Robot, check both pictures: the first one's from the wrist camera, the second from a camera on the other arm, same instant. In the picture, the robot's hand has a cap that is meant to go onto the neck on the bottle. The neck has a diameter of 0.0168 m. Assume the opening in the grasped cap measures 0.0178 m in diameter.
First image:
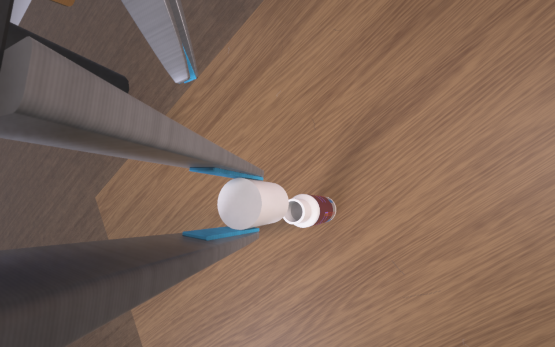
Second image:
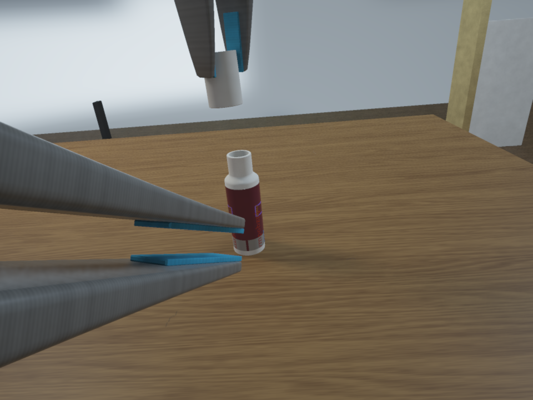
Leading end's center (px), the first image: [270, 202]
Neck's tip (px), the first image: [292, 211]
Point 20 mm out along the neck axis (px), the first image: [279, 212]
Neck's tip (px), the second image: [238, 153]
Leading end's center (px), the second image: [226, 105]
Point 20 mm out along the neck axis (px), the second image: [235, 124]
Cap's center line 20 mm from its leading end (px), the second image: [221, 71]
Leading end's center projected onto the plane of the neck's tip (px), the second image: [232, 156]
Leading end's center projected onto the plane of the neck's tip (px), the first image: [293, 202]

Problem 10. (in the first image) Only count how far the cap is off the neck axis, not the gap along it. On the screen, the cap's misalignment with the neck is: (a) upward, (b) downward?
(a) upward

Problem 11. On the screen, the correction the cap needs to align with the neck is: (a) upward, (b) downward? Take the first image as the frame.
(b) downward

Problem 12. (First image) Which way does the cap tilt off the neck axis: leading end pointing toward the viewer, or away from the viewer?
Away

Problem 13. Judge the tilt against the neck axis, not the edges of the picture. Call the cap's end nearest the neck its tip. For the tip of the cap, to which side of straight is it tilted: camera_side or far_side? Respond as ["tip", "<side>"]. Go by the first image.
["tip", "far_side"]

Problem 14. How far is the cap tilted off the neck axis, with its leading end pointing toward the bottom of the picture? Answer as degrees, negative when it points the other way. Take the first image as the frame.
-1.1

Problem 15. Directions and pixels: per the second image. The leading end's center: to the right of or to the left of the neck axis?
Left

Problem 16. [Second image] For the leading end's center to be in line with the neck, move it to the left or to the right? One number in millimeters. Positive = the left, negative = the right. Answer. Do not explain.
-4
